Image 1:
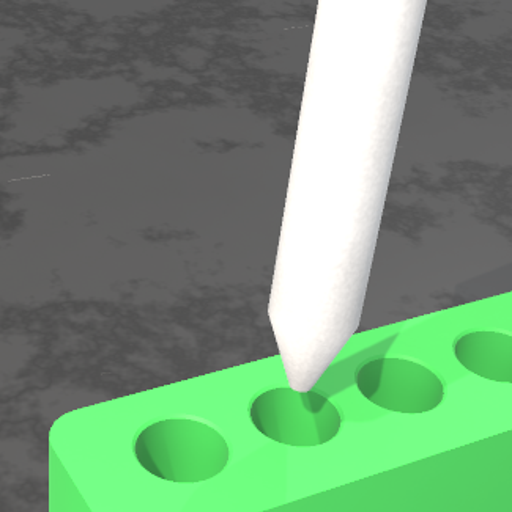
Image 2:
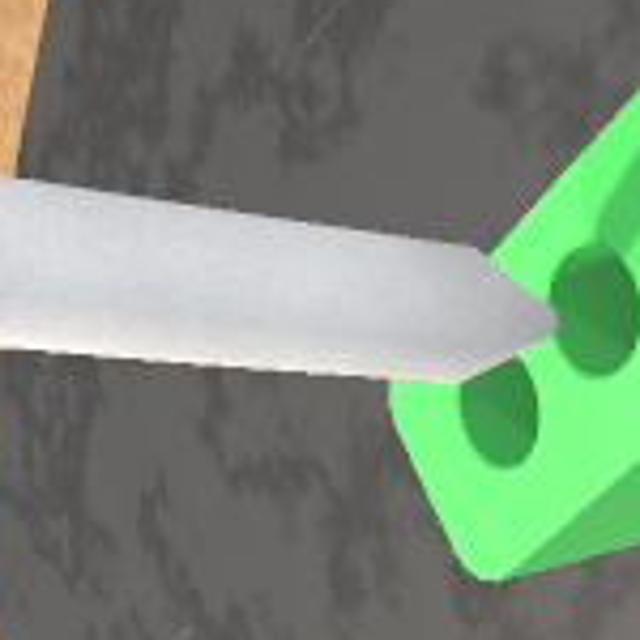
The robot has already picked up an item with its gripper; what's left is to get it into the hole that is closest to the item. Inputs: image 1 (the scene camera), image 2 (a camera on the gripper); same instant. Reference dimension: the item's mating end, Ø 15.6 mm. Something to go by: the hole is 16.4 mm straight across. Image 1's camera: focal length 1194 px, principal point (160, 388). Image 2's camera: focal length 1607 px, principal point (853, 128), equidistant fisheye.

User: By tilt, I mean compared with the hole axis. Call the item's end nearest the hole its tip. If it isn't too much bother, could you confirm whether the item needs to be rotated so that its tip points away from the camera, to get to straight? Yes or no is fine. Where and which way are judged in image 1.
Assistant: Yes
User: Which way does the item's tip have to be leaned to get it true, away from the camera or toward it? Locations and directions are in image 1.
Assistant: Away
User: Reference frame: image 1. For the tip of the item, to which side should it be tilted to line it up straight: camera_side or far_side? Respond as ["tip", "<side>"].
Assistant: ["tip", "far_side"]
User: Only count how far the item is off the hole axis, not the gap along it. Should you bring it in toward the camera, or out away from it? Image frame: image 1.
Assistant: Out away from it
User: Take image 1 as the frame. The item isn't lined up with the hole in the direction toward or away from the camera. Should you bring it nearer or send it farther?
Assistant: Farther
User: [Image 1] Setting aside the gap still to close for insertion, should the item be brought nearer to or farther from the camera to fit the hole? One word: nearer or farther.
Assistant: farther
